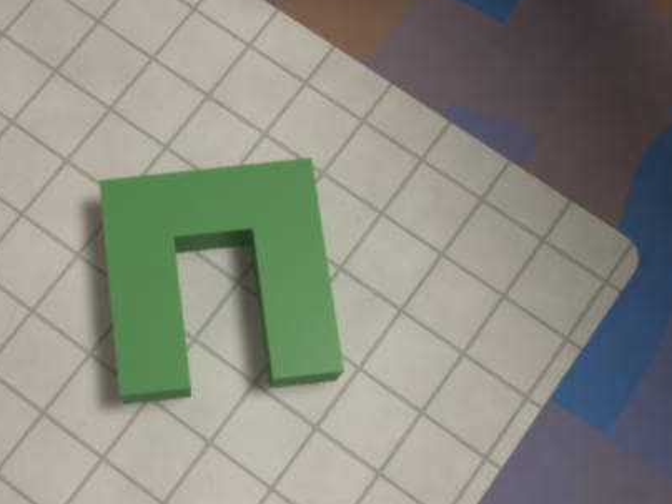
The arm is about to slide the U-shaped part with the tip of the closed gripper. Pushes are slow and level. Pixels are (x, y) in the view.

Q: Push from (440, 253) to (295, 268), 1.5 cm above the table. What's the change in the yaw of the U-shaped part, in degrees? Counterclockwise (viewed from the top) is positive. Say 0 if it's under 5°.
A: 0
